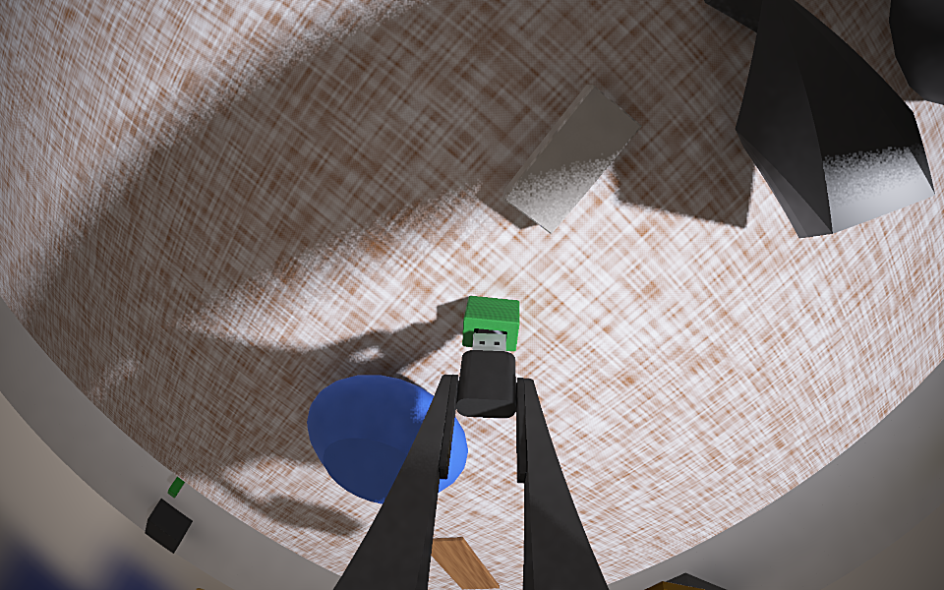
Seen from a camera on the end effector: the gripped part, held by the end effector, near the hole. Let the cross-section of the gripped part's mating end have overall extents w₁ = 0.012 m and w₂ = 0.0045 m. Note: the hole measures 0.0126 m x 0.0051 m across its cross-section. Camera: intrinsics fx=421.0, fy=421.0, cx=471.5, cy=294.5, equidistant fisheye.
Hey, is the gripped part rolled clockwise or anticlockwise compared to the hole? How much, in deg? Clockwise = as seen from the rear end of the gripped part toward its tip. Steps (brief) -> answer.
Across its tip, its midline runs from (473, 337) to (505, 338)
Matched to the hole, that would run from (473, 336) to (505, 339)
So it's rolled about 2° anticlockwise
=> 2° anticlockwise
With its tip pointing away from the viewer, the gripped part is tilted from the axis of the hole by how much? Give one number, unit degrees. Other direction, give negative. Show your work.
If it were straight, the gripped part would be seen about 34° from end-on
It's seen about 39° from end-on
Its rear end leans 39 - 34 = 5° away from the viewer, so its tip points toward the viewer
=> -5
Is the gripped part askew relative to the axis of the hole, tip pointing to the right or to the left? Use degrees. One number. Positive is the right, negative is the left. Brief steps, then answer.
Tip at (489, 338)
30 mm back along its center line: (486, 396)
If it were straight, that would be at (483, 391)
The difference has a component of 4.2 px to the right
At about 3.16 px/mm, that's 4.2 / 3.16 = 1.3 mm
Its rear end leans asin(1.3 / 30) = 2° that way, so its tip points to the left
=> -2
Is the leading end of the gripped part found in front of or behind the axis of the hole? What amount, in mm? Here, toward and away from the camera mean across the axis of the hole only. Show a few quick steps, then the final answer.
Tip at (489, 338), hole at (490, 335)
Gap along the axis ≈ 2.1 mm
Pushed straight in, it lands at (490, 334)
Its miss has a component of 0.5 px toward the viewer
Scale that way ≈ 2.2 px/mm
Offset = 0.5 / 2.2 = 0.2 mm
=> 0.2 mm in front
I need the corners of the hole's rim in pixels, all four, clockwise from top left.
(474, 328), (507, 331), (506, 342), (473, 339)
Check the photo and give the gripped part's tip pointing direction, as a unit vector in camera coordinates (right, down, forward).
[0.06, -0.54, 0.84]
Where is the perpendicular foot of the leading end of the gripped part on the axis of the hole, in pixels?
(489, 338)
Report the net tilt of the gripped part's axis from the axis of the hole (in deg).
5
